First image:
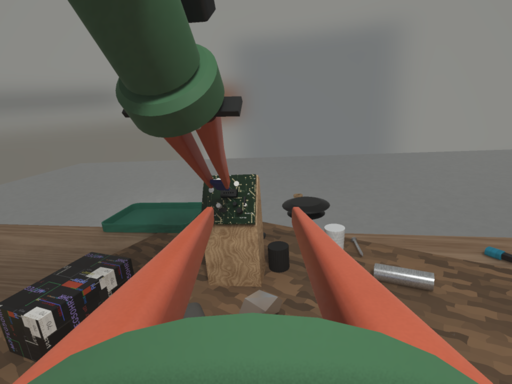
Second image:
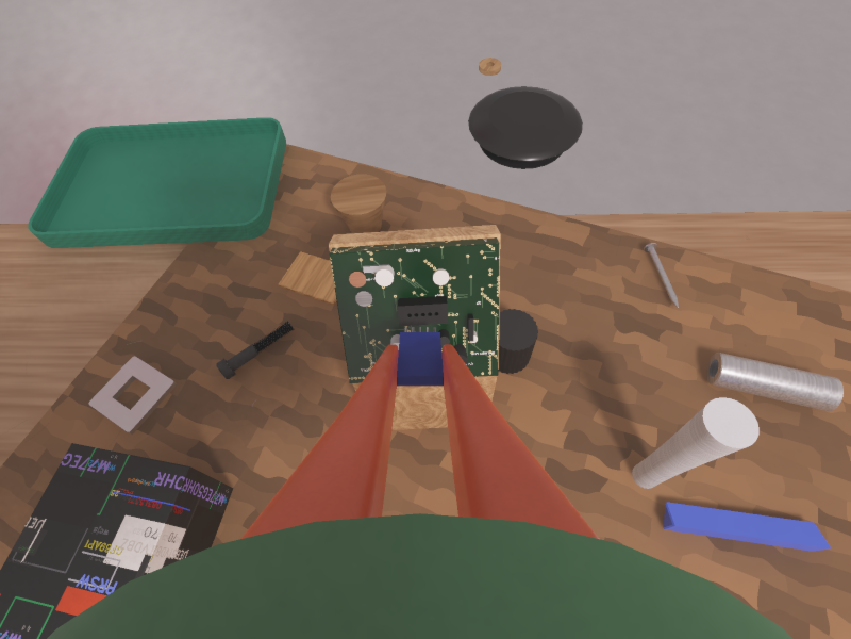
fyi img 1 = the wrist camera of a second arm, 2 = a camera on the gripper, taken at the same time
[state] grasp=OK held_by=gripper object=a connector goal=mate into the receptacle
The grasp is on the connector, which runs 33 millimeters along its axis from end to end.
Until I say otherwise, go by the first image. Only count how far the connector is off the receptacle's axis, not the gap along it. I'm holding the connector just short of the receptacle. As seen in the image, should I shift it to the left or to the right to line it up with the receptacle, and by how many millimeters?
To the right, 1 mm
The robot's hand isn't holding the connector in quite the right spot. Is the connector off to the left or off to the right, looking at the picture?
It's off to the left.
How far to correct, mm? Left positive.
-1 mm
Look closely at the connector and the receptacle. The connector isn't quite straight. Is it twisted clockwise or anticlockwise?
clockwise
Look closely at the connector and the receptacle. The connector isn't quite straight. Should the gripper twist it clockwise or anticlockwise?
anticlockwise
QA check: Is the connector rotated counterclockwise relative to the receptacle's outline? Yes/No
No
